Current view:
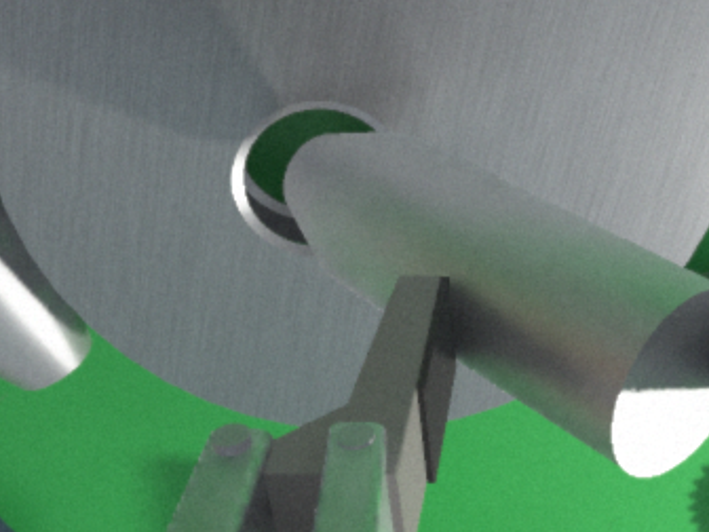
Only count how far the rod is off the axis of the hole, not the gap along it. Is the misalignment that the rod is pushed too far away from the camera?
No

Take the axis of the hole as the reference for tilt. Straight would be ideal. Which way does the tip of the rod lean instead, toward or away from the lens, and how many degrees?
Toward the lens, 3°

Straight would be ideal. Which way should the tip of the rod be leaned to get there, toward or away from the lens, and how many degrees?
Away from the lens, 3°

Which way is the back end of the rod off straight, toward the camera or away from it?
Away from the camera, by 3°.

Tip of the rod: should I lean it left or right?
Right.

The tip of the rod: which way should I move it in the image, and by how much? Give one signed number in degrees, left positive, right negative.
-29°

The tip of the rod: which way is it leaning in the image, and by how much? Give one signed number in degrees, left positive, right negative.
29°
